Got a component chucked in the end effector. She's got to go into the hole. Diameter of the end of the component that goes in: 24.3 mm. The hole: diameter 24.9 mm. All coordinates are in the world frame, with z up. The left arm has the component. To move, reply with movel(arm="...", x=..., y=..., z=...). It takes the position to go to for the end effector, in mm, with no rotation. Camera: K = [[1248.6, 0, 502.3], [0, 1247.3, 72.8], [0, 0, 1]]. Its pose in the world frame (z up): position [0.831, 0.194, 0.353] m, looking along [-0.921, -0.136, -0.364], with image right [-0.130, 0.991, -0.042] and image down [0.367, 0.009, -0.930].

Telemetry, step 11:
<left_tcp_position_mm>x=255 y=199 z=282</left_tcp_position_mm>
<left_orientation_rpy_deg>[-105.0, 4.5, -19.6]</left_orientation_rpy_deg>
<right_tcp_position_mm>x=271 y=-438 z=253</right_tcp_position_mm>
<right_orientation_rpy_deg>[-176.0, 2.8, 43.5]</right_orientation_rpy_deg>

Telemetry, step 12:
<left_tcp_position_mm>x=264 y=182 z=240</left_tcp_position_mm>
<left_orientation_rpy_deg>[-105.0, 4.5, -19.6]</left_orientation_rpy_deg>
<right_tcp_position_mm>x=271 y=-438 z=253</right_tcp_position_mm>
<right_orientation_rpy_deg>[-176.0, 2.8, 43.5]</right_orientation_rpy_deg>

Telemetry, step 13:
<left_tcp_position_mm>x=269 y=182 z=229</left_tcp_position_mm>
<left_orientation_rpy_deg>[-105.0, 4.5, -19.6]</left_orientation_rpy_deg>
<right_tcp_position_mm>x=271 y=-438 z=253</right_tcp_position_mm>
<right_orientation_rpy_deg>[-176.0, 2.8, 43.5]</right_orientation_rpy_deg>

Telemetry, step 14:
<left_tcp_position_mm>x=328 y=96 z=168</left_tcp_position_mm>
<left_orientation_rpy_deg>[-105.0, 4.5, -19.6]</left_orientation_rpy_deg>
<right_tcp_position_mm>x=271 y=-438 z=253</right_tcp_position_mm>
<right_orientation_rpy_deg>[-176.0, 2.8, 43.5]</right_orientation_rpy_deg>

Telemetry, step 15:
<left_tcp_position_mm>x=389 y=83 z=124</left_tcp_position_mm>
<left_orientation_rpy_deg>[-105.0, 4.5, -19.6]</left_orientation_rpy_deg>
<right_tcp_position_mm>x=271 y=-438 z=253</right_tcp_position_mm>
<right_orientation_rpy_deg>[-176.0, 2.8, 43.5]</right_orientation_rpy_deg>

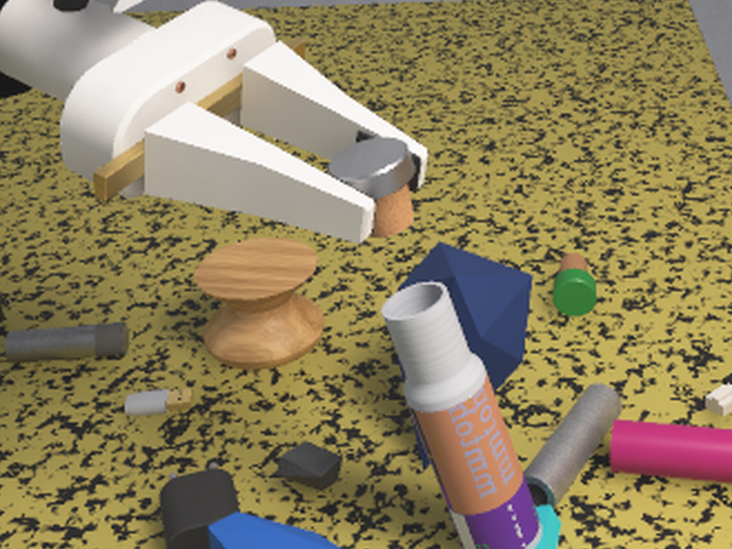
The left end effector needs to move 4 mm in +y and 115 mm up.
movel(arm="left", x=389, y=87, z=239)
